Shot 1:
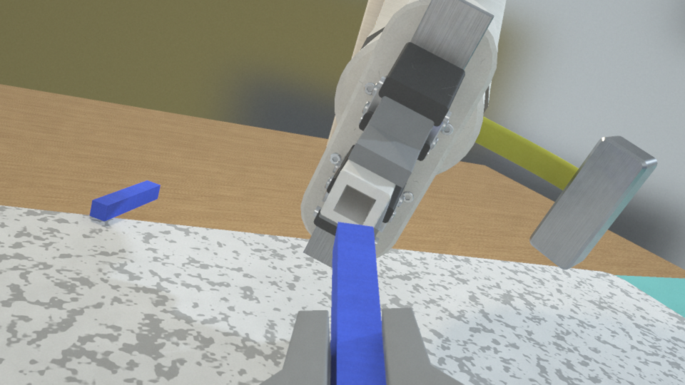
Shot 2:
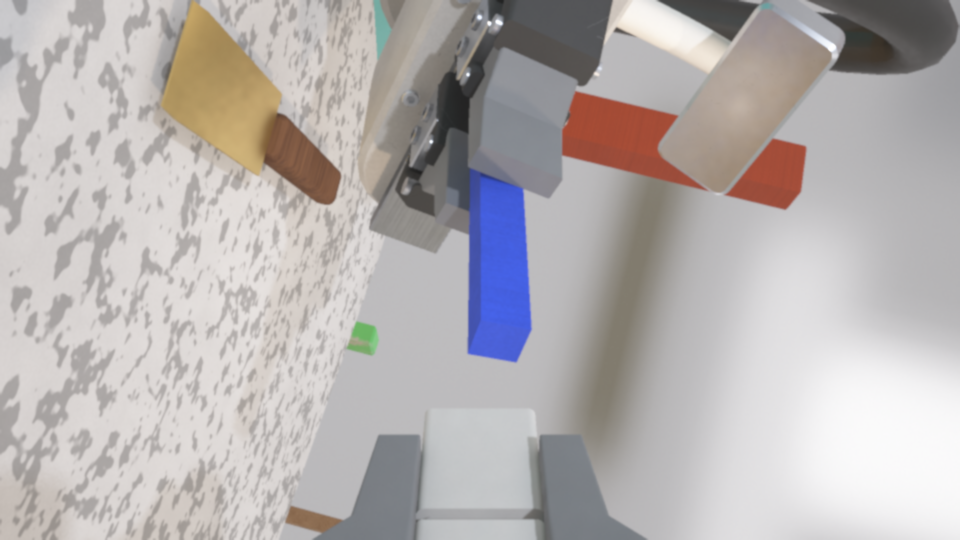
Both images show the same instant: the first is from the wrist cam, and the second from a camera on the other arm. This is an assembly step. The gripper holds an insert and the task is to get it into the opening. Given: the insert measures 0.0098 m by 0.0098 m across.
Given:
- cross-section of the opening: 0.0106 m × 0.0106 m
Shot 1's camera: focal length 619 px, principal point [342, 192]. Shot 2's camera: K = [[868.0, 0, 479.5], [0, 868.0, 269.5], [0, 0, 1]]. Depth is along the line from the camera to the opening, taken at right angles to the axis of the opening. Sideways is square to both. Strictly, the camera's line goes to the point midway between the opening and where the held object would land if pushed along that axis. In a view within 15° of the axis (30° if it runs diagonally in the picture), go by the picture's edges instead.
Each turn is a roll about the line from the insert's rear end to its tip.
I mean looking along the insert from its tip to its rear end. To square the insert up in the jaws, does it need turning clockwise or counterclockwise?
Clockwise

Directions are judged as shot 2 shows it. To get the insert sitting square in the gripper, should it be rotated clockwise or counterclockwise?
Clockwise

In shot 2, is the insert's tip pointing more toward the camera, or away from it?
Toward
